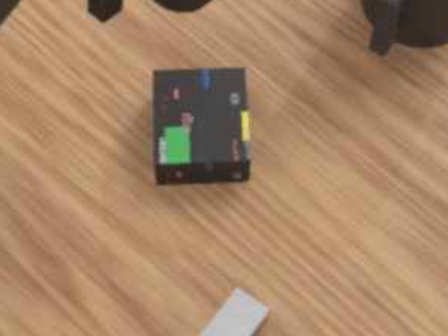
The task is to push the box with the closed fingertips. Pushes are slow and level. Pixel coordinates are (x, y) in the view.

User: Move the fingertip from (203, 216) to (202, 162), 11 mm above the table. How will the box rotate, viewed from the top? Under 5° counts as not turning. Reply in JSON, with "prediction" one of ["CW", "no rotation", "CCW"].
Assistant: {"prediction": "no rotation"}
